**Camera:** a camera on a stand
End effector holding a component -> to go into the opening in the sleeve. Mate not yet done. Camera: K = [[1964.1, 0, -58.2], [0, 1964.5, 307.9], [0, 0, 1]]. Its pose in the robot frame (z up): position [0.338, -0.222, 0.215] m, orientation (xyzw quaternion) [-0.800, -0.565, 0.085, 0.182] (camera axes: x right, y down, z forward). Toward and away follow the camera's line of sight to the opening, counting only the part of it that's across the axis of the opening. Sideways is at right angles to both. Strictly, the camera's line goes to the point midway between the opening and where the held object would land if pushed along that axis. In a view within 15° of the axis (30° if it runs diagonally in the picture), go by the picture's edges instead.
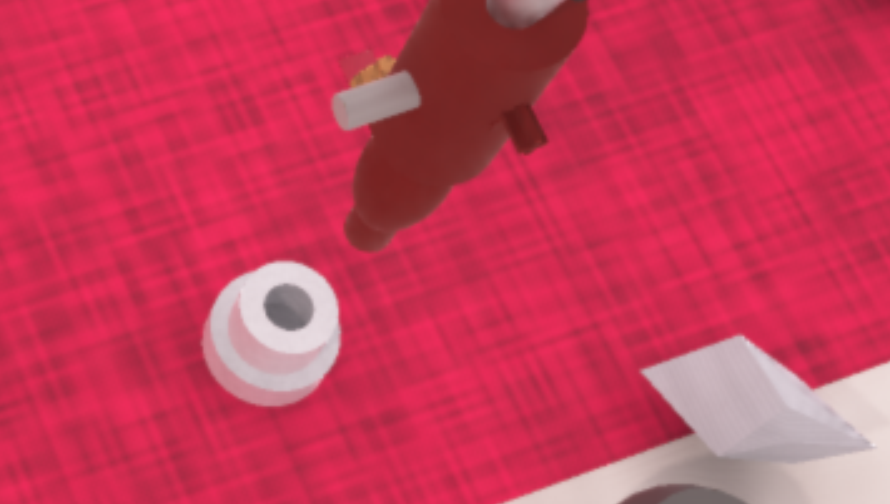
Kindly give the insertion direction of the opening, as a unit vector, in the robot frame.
[0.00, 0.00, -1.00]

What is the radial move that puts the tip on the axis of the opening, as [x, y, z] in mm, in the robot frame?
[-1.9, -2.2, 0.0]

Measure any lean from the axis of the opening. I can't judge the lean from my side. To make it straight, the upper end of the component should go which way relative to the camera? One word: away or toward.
away

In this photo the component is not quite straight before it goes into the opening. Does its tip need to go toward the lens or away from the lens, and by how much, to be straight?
Toward the lens, 4.7°

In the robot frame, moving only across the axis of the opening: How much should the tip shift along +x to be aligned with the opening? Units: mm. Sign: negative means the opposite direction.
-1.9

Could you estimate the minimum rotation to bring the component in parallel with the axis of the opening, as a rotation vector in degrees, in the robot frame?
[-4, -3, 0]
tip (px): x=367, y=230
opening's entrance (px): x=288, y=307
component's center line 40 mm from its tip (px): x=478, y=57
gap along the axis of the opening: 23.0 mm
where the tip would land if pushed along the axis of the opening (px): x=313, y=316
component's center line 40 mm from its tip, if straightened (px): x=495, y=28
